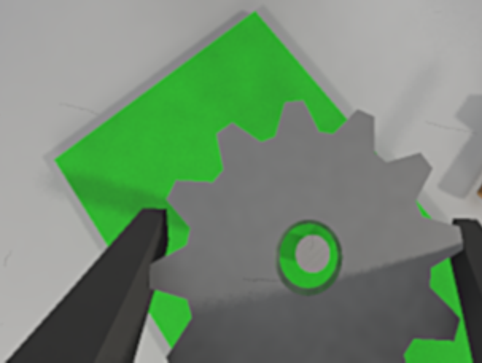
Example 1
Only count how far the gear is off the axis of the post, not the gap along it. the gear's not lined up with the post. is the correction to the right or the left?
to the right

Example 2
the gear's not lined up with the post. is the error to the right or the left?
to the left
